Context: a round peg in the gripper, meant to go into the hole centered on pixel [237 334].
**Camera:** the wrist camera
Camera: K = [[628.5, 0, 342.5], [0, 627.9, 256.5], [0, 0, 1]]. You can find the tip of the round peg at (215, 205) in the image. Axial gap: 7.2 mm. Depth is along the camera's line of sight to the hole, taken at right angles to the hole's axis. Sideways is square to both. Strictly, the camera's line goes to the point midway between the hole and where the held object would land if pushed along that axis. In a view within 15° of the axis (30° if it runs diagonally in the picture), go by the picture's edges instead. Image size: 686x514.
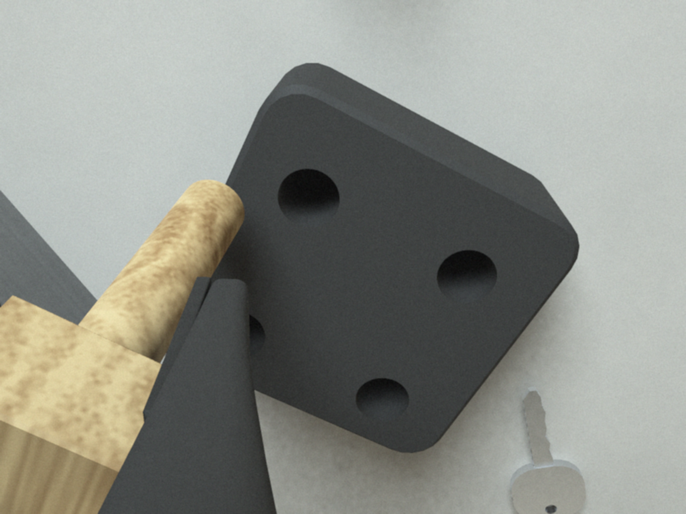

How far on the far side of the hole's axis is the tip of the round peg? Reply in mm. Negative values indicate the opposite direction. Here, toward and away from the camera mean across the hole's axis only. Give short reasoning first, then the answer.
Tip at (215, 205), hole at (237, 334)
Gap along the axis ≈ 7.2 mm
Pushed straight in, it lands at (223, 193)
Its miss has a component of 122.6 px towards the camera
Scale that way ≈ 3.71 px/mm
Offset = 122.6 / 3.71 = 33.0 mm
So: -33.0

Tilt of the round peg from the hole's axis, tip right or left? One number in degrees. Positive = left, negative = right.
-2

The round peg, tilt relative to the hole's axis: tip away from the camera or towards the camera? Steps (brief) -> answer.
If it were straight, the round peg would be seen about 25° from end-on
It's seen about 36° from end-on
Its rear end leans 36 - 25 = 11° away from the camera, so its tip points towards the camera
So: towards

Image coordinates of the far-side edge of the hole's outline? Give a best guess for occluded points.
(227, 355)

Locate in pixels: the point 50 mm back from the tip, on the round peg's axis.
(102, 369)

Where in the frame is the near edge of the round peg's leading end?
(223, 185)

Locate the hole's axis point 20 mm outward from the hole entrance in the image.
(219, 384)

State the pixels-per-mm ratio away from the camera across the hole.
3.4

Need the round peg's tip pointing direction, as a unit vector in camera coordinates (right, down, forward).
[0.17, -0.55, 0.82]

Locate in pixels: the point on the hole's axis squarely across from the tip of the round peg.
(231, 351)

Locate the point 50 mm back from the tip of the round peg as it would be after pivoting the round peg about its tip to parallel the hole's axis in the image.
(132, 333)
